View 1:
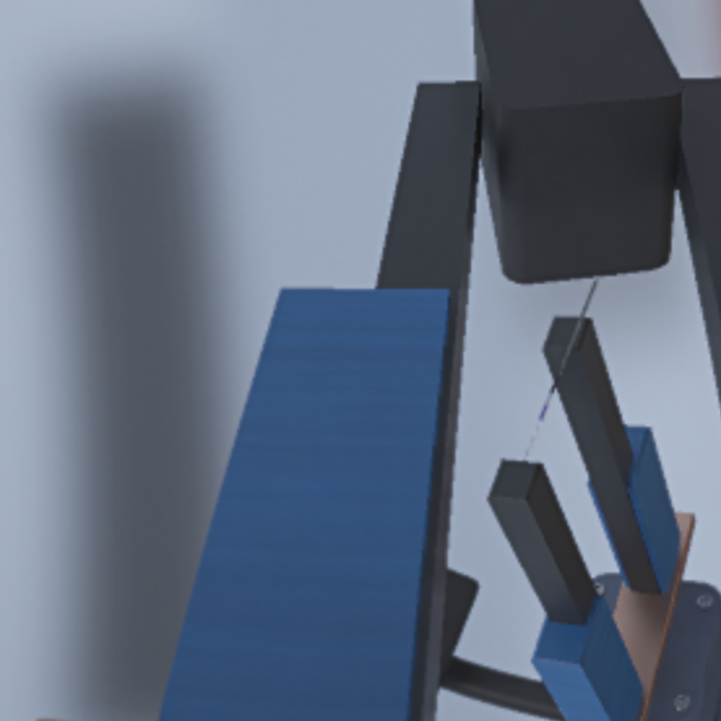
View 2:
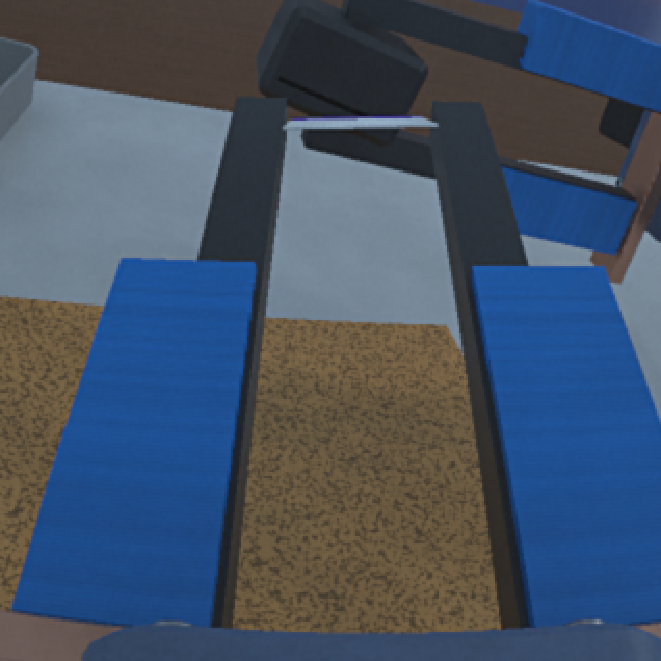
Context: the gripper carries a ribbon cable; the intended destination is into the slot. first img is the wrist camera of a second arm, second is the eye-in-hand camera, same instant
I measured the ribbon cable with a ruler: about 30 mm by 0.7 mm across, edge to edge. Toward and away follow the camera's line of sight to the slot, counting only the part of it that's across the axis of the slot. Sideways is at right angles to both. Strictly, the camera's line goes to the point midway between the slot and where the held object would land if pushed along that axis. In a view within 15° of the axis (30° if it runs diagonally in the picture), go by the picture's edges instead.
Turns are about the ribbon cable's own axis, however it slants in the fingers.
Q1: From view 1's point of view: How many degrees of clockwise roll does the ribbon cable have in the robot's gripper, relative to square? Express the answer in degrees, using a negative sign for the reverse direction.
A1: 2
